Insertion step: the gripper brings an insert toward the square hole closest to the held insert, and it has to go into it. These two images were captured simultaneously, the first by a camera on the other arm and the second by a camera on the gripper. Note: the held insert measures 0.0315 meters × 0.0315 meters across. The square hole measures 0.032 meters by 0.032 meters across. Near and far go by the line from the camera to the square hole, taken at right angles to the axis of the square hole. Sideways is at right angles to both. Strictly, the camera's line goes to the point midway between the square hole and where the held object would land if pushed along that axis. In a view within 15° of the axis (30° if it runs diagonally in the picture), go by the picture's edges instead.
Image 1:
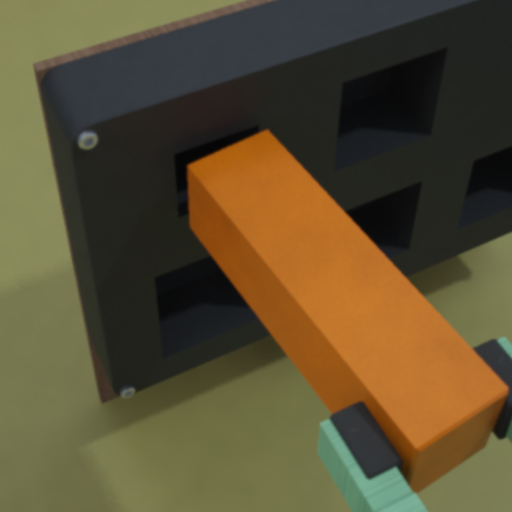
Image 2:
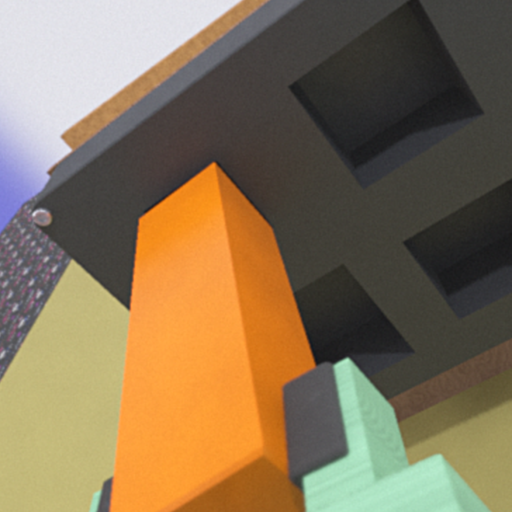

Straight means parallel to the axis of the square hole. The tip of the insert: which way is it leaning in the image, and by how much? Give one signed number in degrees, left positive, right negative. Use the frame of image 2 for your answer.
6°

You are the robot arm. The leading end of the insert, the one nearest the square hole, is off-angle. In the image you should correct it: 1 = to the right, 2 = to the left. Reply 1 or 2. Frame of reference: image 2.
1

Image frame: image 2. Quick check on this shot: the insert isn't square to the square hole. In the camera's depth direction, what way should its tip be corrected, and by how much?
Toward the camera, 3°

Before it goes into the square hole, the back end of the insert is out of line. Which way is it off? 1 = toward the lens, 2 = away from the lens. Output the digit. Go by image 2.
1

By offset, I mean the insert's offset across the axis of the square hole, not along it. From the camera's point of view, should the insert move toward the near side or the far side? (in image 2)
Toward the far side.
